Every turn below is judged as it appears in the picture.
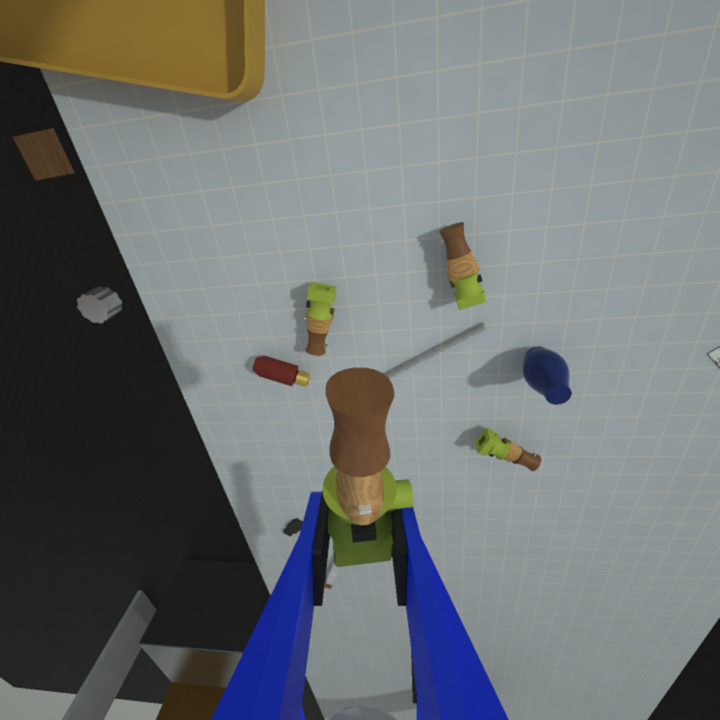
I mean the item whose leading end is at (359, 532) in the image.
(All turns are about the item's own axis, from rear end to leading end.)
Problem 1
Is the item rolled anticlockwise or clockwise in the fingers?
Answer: Anticlockwise
